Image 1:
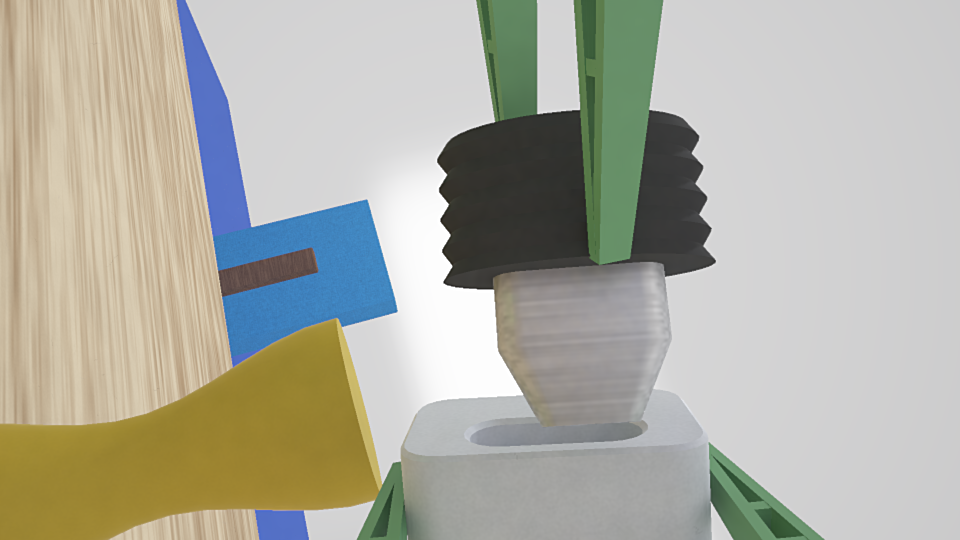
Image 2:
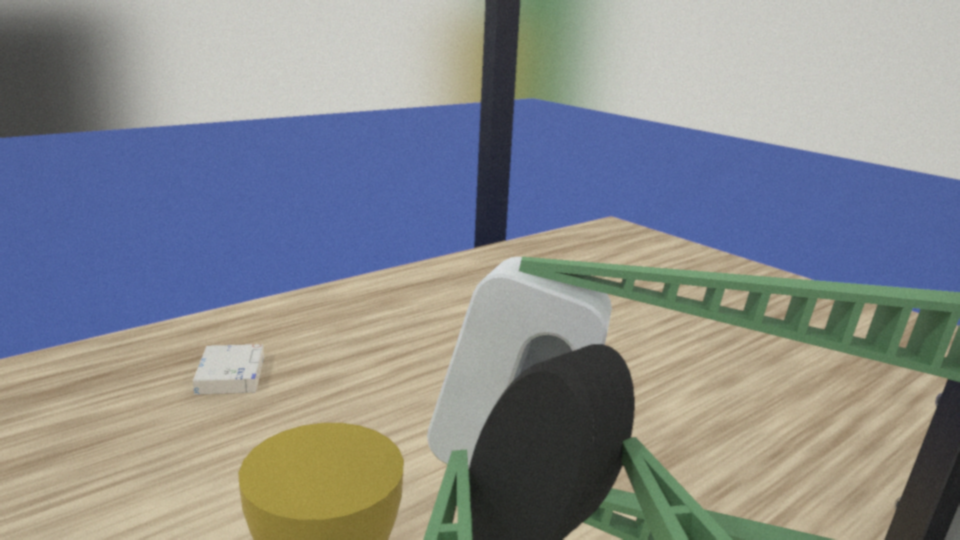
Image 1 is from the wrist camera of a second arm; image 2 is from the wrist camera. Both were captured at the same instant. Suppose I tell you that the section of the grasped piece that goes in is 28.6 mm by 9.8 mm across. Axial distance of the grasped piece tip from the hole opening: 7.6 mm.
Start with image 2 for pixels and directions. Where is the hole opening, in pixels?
(536,393)

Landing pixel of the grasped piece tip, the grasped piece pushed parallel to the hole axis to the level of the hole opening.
(617,404)

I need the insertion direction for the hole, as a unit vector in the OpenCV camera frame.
[0.21, -0.17, 0.96]

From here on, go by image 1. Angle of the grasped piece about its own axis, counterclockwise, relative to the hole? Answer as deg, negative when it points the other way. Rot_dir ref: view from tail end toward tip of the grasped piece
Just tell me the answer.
0

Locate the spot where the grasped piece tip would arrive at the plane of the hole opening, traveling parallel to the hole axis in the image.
(593,469)

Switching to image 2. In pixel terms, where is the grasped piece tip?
(616,415)

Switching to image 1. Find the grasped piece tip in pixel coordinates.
(591,424)

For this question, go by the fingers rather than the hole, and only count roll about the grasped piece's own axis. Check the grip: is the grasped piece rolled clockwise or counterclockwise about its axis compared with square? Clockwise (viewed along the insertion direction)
clockwise

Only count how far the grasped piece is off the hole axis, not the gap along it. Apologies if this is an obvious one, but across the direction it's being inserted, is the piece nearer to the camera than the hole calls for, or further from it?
nearer

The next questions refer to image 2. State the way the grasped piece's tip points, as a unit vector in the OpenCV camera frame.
[0.52, -0.06, 0.85]

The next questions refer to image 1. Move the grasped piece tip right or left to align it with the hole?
left

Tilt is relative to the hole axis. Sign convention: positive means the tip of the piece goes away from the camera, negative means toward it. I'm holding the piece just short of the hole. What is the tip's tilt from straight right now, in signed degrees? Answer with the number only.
-20

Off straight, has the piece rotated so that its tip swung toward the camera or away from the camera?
Toward the camera

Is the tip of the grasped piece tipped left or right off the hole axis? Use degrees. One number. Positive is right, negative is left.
2

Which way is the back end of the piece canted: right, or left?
It's canted left.

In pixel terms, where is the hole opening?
(555,429)

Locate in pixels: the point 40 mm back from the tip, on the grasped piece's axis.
(569,188)

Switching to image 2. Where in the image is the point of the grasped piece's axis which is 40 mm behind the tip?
(543,459)

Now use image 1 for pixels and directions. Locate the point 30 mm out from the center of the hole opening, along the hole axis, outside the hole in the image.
(545,272)
